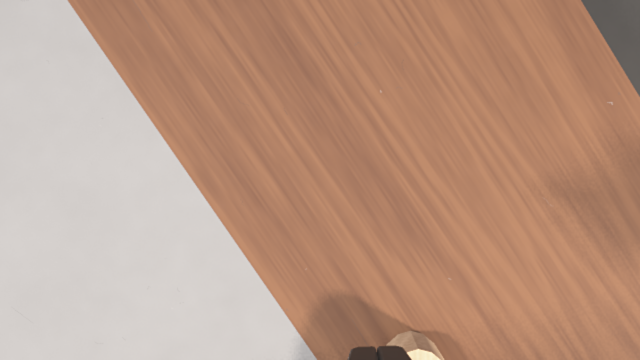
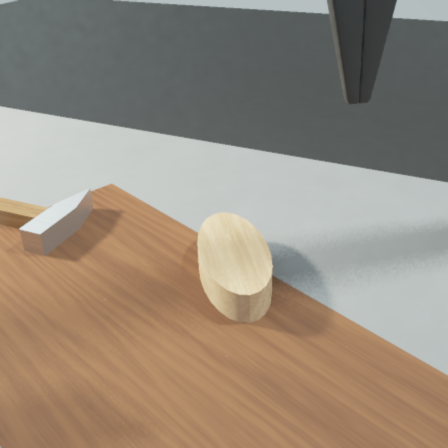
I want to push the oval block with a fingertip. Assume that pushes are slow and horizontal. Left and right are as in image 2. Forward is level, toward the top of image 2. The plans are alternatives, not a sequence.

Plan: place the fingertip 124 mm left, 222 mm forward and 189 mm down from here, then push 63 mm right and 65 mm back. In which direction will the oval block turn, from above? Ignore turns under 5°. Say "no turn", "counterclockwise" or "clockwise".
clockwise

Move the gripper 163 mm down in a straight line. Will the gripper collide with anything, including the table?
No.
